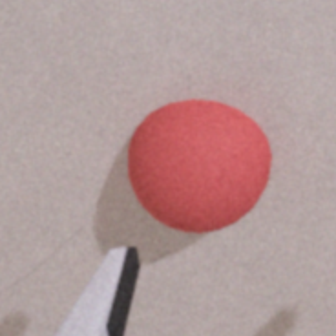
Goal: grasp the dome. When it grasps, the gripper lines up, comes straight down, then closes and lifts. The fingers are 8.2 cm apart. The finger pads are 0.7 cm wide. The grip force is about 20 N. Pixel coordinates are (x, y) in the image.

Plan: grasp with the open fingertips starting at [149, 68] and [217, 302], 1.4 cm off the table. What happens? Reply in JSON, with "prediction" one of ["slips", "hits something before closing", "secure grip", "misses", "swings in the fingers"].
{"prediction": "slips"}
